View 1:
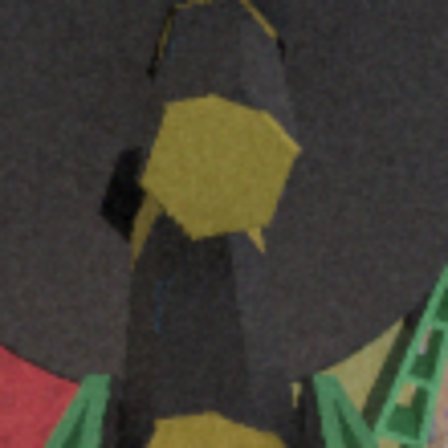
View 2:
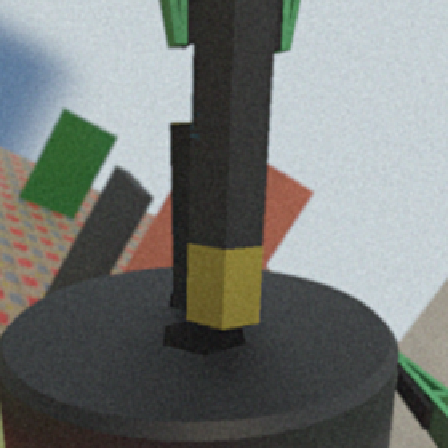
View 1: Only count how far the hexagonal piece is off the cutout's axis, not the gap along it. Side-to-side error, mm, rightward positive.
4.6 mm
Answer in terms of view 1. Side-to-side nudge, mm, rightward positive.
-4.6 mm
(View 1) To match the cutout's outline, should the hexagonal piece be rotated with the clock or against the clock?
against
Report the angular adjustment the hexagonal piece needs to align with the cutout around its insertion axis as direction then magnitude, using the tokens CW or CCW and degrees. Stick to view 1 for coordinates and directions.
CCW 4
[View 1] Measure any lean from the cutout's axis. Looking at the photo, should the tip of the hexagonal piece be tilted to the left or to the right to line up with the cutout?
To the right.
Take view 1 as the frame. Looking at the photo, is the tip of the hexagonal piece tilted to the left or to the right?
To the left.
